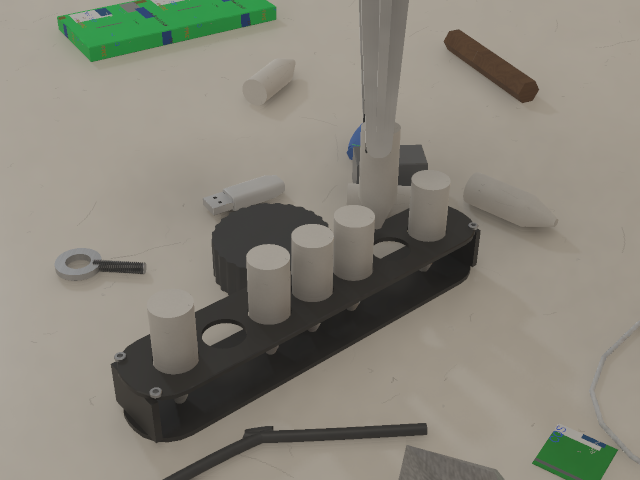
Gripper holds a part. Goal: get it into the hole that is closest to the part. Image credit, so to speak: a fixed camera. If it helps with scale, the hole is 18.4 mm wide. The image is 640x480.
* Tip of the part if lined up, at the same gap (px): (391, 243)
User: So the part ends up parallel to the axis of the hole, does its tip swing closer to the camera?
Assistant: No
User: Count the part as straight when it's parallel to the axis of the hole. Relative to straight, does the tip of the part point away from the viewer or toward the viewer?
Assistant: toward
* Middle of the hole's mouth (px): (390, 248)
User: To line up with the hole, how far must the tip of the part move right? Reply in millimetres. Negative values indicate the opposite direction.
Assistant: +7
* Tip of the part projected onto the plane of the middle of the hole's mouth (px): (376, 231)
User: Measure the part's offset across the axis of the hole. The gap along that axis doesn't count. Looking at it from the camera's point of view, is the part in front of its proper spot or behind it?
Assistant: behind
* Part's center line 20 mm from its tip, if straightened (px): (378, 190)
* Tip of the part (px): (376, 226)
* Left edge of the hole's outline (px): (370, 247)
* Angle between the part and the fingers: 2 degrees
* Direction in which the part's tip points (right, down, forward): [-0.01, 0.87, 0.49]
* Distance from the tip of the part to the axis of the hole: 15 mm
